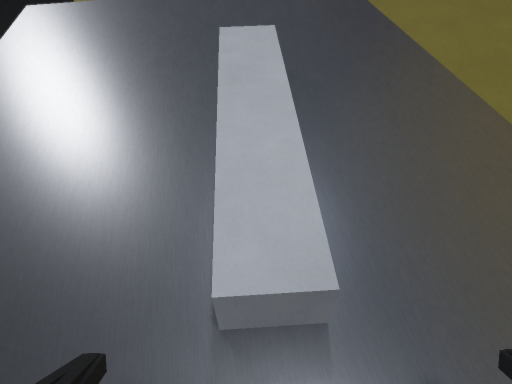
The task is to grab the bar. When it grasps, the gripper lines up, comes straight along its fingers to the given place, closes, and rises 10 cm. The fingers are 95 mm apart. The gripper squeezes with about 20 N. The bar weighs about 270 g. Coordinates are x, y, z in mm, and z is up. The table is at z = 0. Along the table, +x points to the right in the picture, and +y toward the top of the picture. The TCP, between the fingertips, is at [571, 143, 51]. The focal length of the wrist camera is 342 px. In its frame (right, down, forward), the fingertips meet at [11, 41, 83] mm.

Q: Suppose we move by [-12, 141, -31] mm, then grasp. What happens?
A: It's held firmly, and lifts cleanly.
